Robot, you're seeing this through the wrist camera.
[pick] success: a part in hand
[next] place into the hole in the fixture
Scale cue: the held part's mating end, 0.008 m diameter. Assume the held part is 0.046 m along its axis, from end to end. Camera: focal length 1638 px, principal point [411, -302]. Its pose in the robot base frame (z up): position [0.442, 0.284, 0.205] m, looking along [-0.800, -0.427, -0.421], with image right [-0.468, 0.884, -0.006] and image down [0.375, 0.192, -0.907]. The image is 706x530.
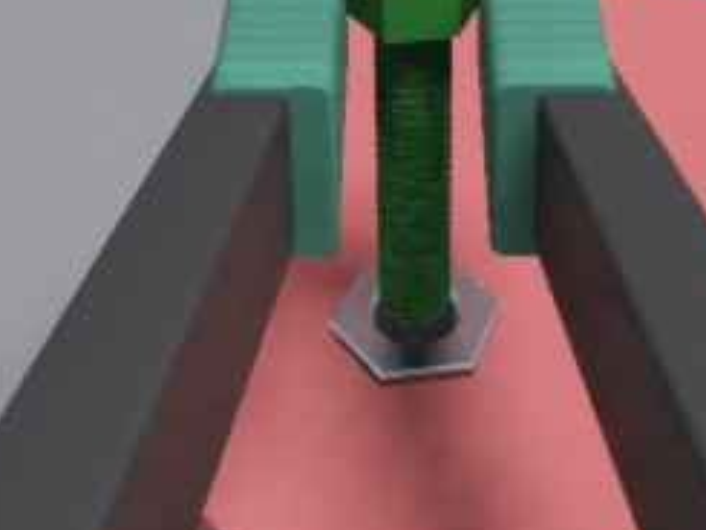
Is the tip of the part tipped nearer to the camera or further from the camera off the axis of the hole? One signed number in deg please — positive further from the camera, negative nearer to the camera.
0.0

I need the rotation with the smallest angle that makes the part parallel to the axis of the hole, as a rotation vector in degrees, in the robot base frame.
[0, 0, 0]

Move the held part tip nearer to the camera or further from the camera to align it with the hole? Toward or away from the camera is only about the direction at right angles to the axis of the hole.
Further

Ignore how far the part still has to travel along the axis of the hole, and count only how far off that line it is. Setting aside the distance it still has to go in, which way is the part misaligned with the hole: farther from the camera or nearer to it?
Nearer

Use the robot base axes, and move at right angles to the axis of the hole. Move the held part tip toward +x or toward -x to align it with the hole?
-x

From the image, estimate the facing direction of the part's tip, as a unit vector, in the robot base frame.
[0.00, 0.00, -1.00]

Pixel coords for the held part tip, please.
[414, 298]

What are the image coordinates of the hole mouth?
[415, 310]

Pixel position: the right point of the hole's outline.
[457, 309]

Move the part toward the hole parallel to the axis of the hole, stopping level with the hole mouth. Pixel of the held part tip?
[414, 324]

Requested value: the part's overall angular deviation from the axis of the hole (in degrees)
0.0°
